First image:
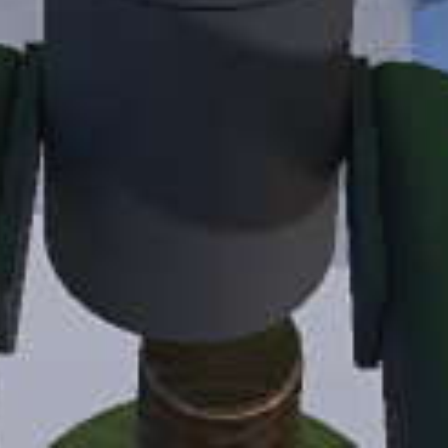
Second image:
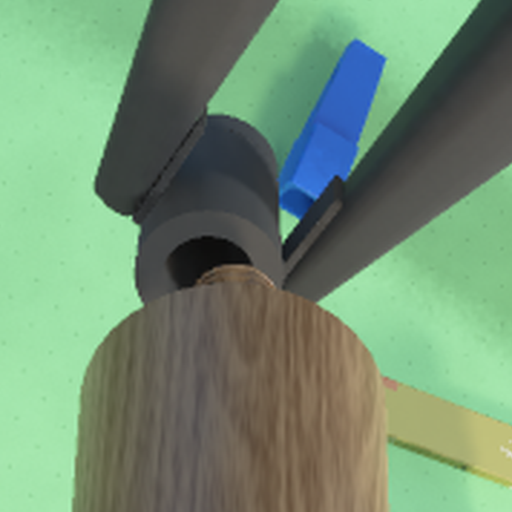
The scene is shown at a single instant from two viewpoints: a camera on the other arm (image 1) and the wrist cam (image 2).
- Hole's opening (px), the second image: [208, 276]
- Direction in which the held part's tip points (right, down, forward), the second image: [0.02, -0.51, 0.86]
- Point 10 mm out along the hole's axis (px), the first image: [184, 353]
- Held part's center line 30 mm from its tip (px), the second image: [231, 476]
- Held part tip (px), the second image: [234, 300]
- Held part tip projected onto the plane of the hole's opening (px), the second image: [234, 270]

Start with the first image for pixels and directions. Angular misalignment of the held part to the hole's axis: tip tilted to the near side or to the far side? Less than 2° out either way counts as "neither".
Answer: neither

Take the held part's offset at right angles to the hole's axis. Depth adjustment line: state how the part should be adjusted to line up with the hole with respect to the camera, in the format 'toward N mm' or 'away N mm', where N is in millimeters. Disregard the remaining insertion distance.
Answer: away 2.2 mm

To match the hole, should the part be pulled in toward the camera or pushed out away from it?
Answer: Pushed out
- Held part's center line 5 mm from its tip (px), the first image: [218, 404]

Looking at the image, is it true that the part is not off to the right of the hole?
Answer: No

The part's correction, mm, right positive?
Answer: -2.2 mm
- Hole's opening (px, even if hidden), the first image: [189, 224]
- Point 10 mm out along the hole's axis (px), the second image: [206, 324]
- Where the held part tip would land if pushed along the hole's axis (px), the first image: [226, 255]
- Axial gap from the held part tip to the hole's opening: 6.5 mm
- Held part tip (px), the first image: [221, 341]

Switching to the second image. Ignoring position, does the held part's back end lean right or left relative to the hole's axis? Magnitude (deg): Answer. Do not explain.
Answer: Left, 0.4°
